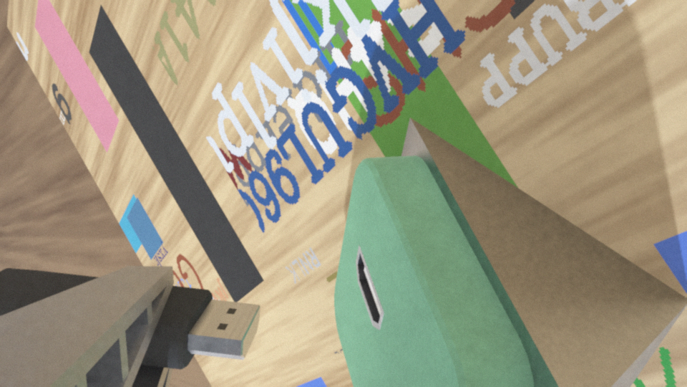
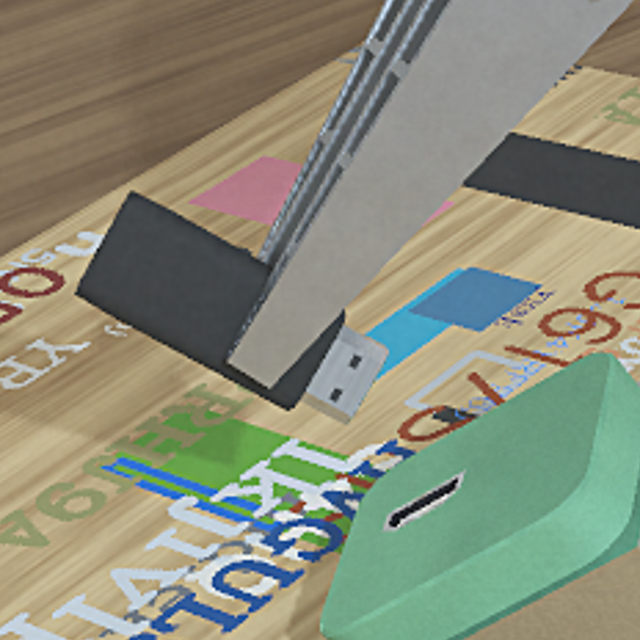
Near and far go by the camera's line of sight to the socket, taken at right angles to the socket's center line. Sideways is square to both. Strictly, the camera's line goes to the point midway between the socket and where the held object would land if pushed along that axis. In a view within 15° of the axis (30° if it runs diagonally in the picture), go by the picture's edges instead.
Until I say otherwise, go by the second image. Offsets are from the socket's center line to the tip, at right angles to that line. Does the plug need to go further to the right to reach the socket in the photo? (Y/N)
N

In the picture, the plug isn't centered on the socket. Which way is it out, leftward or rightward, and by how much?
Rightward, 6.0 mm

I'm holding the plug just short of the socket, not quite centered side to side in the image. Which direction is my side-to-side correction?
Leftward.

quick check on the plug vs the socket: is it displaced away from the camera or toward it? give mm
toward the camera, 3.4 mm

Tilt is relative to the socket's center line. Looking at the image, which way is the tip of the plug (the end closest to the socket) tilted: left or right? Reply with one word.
right

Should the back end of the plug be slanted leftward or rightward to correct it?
It should be slanted rightward.

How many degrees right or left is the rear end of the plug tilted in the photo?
20° left.
